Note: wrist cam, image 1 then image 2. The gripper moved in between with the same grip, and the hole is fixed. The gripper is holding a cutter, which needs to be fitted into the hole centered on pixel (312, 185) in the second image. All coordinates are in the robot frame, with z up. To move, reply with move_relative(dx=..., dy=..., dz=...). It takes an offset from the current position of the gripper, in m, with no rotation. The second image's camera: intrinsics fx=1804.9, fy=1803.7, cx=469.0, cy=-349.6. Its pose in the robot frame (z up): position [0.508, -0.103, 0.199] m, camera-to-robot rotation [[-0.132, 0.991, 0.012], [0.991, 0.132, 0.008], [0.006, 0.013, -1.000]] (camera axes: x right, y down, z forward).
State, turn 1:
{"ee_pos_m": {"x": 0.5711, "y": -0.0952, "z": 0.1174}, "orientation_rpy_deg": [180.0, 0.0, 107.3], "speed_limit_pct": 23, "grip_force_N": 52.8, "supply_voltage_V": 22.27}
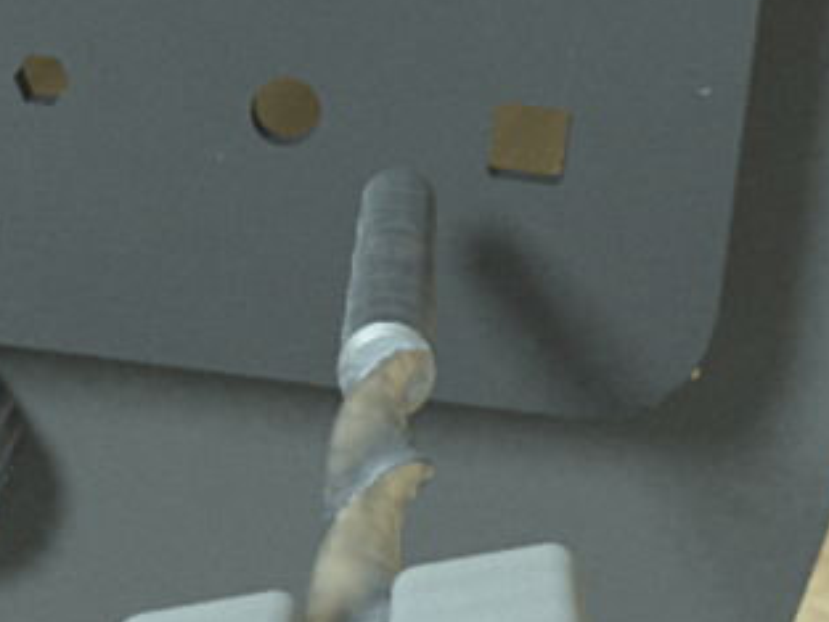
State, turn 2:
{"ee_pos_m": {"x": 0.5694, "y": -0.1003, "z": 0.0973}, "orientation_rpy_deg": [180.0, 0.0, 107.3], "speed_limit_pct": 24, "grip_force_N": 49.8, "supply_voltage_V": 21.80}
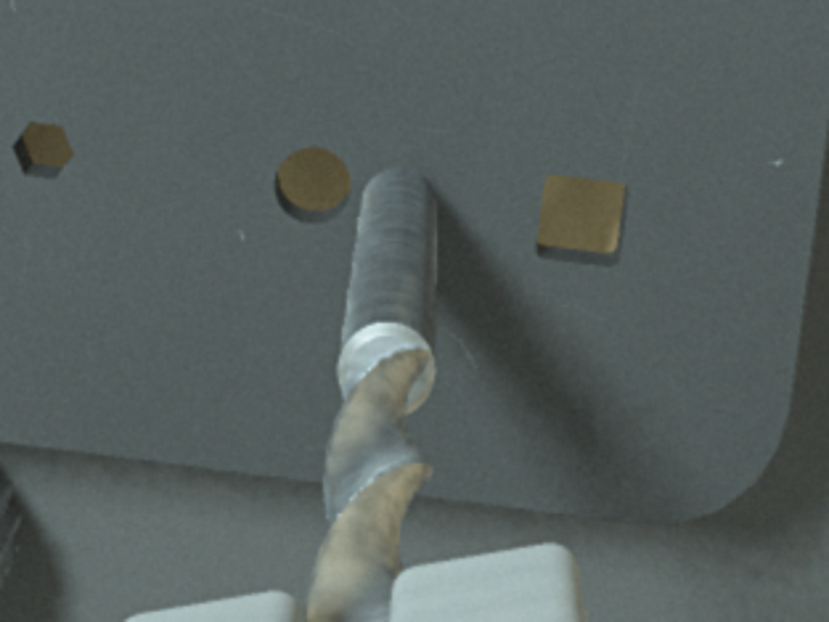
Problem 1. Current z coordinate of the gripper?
0.0973
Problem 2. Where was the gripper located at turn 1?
{"x": 0.5711, "y": -0.0952, "z": 0.1174}
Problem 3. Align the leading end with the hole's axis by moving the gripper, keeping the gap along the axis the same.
move_relative(dx=-0.0005, dy=-0.0093, dz=0.0000)
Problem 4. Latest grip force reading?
49.8 N
